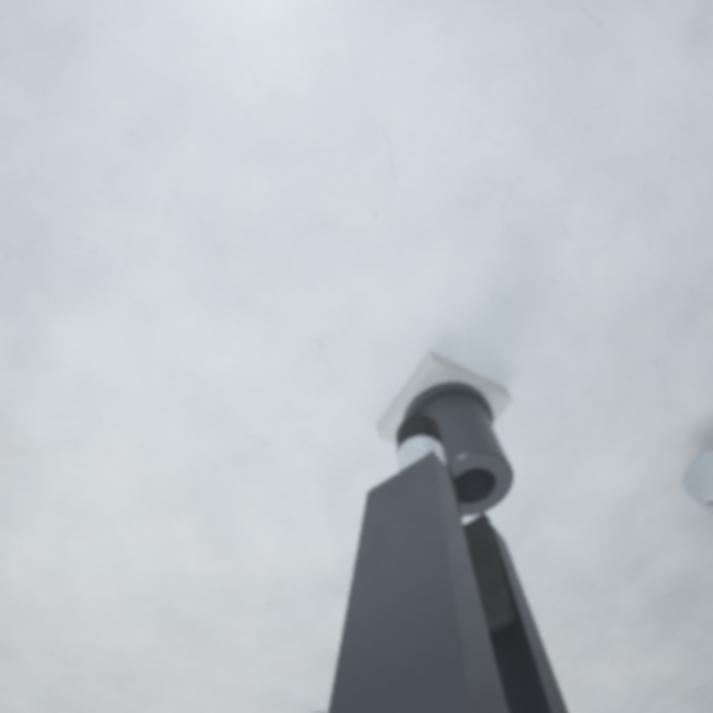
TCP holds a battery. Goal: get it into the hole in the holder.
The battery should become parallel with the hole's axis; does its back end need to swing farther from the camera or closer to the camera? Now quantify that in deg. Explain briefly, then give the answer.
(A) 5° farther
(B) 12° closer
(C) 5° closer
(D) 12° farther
If it were straight, the battery would be seen about 39° from end-on
It's seen about 27° from end-on
Its back end leans 39 - 27 = 12° closer to the camera, so its tip points farther from the camera
So: D
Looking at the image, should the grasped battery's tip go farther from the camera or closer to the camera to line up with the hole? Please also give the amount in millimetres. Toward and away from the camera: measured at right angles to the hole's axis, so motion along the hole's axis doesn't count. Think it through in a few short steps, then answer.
Tip at (418, 434), hole at (473, 486)
Gap along the axis ≈ 4.5 mm
Pushed straight in, it lands at (414, 422)
Its miss has a component of 79.6 px closer to the camera
Scale that way ≈ 3.0 px/mm
Offset = 79.6 / 3.0 = 26.5 mm
So: farther, 26.5 mm
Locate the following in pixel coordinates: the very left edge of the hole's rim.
(450, 494)
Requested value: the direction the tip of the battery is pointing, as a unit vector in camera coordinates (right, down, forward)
[-0.02, -0.24, 0.97]
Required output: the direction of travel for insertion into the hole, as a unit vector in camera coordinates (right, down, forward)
[-0.17, -0.41, 0.90]
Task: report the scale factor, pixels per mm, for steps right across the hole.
3.8
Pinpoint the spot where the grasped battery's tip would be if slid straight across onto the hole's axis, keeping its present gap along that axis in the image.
(477, 497)
